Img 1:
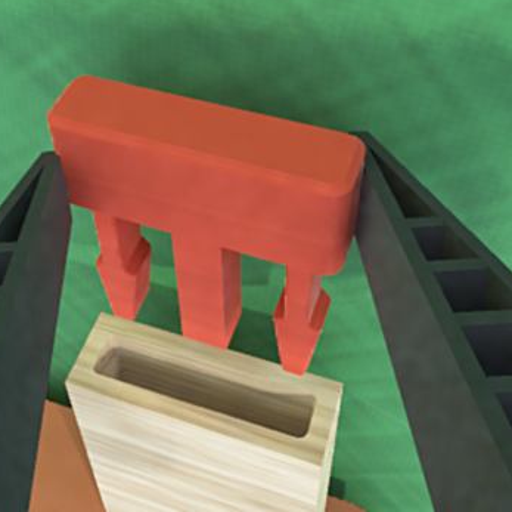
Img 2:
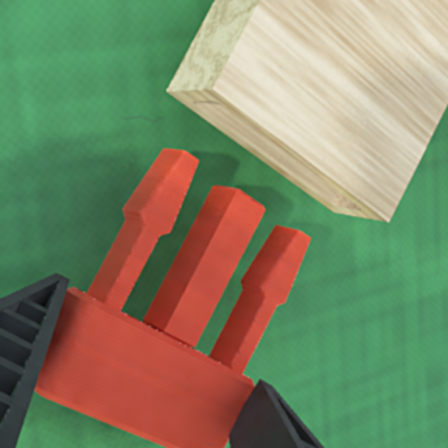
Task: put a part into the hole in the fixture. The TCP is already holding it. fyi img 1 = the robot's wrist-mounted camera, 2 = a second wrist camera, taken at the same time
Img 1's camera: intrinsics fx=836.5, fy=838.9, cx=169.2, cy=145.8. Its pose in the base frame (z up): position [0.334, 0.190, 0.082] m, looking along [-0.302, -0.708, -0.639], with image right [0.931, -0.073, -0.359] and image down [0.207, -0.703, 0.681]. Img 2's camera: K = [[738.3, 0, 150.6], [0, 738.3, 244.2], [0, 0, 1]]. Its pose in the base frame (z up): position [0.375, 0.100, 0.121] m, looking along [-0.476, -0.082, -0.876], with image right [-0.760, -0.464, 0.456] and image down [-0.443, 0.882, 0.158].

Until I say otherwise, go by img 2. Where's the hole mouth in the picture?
(281,158)
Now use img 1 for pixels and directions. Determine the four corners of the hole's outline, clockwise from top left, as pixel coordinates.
(110,331), (318,394), (305,440), (90,371)
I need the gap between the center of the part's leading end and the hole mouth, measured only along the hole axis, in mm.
8 mm
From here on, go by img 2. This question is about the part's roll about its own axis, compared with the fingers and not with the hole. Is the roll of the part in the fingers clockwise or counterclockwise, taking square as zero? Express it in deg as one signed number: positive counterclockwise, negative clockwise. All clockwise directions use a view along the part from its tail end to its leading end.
-24
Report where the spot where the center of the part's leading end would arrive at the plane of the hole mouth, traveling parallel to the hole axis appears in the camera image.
(260,156)
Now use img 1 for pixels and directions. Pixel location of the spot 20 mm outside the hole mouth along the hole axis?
(195,313)
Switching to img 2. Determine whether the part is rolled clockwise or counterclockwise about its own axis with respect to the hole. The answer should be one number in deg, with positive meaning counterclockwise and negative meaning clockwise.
-2
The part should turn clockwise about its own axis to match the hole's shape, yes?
No
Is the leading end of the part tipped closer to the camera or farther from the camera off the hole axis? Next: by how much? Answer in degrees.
0°
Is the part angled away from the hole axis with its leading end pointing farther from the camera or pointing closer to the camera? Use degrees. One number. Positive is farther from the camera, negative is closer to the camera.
0
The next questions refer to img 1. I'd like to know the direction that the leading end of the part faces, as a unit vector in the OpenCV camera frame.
[0.07, 0.70, 0.71]
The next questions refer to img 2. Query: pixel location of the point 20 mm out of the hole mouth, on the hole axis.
(226,263)
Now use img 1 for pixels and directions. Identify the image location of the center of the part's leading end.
(212,326)
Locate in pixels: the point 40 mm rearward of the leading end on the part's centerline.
(201,149)
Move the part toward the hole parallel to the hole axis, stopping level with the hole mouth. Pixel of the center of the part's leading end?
(214,351)
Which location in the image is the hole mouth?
(202,383)
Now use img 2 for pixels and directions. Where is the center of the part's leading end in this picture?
(240,195)
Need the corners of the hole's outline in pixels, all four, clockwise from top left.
(190,101), (216,100), (364,211), (334,206)
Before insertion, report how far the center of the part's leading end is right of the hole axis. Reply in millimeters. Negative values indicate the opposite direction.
-3
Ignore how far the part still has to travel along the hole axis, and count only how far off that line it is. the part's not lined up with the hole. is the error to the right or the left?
to the left
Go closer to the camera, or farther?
Closer.
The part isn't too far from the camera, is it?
Yes, it is.
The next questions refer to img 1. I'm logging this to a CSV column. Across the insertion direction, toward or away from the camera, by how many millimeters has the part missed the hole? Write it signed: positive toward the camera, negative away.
-6
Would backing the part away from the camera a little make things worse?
Yes
